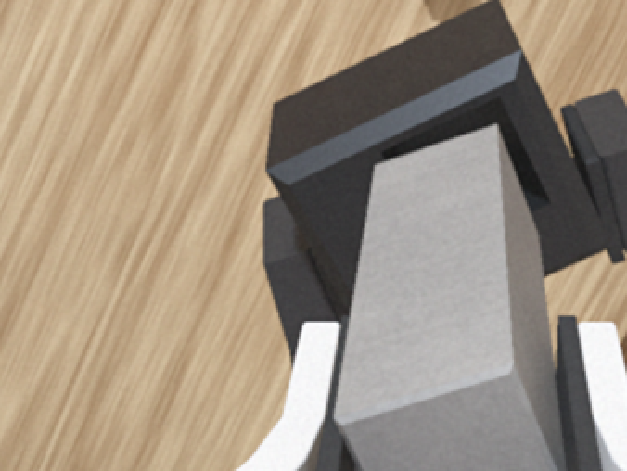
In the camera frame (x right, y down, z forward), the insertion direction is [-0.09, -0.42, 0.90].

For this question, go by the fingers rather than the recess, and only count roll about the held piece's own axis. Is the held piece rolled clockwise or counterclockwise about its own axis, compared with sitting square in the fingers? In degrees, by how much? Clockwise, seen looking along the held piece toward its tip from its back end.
20° counterclockwise

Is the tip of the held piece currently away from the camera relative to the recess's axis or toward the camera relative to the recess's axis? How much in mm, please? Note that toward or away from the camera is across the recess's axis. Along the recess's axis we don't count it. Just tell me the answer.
4.9 mm toward

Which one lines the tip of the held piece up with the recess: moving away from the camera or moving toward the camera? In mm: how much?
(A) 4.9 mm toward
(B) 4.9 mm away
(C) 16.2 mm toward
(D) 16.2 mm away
B

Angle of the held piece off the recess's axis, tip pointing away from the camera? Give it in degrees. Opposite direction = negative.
2

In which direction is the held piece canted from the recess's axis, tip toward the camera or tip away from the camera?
Away

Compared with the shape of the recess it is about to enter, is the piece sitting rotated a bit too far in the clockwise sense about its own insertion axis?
Yes

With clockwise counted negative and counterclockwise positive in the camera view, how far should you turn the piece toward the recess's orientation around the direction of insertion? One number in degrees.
+5°

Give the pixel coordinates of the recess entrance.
[467, 178]

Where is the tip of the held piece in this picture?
[457, 198]

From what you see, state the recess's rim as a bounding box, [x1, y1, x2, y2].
[380, 96, 551, 256]

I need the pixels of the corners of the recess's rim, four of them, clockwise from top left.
[380, 151], [499, 96], [551, 203], [436, 256]

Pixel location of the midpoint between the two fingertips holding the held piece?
[459, 353]

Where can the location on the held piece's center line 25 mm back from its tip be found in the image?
[457, 292]

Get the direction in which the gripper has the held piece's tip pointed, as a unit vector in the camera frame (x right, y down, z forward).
[0.00, -0.41, 0.91]

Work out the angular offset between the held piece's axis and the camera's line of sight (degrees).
24

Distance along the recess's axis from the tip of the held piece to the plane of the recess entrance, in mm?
16.3 mm

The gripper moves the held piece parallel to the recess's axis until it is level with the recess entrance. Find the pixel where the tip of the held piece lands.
[447, 149]

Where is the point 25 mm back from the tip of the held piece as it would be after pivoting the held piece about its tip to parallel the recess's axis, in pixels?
[478, 294]
